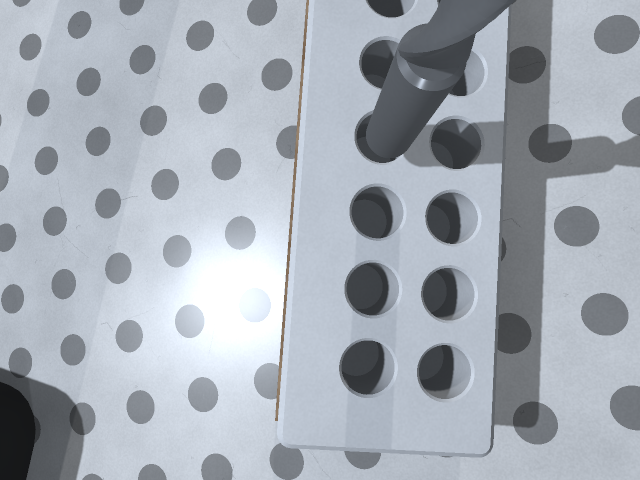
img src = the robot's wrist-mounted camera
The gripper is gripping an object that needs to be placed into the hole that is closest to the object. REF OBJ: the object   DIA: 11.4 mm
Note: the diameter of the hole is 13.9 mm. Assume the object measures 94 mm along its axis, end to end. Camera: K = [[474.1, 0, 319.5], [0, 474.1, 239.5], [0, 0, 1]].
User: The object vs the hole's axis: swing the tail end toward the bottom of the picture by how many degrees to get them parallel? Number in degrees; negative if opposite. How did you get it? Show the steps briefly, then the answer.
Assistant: Leading end at (388, 136)
50 mm back along its center line: (448, 26)
If it were straight, that would be at (459, 35)
The difference has a component of 9.2 px toward the top of the picture
At about 6.82 px/mm, that's 9.2 / 6.82 = 1.3 mm
Its tail end leans asin(1.3 / 50) = 1° that way, so its leading end points toward the bottom of the picture
Answer: 1
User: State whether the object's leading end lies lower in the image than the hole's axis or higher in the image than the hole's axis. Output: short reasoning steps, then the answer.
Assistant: Leading end at (388, 136), hole at (382, 136)
Gap along the axis ≈ 9.4 mm
Pushed straight in, it lands at (381, 147)
Its miss has a component of 10.2 px toward the bottom of the picture
Scale that way ≈ 3.69 px/mm
Offset = 10.2 / 3.69 = 2.8 mm
Answer: Lower
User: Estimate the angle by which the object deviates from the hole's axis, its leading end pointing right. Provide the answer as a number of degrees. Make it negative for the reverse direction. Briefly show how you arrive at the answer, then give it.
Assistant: Leading end at (388, 136)
50 mm back along its center line: (448, 26)
If it were straight, that would be at (459, 35)
The difference has a component of 11.1 px left
At about 6.93 px/mm, that's 11.1 / 6.93 = 1.6 mm
Its tail end leans asin(1.6 / 50) = 2° that way, so its leading end points right
Answer: 2
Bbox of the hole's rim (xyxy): [356, 111, 408, 162]
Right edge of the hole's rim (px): (408, 137)
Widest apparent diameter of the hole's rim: 52 px
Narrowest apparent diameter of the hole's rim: 50 px
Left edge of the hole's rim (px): (356, 136)
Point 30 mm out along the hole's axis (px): (410, 94)
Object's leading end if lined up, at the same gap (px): (389, 125)
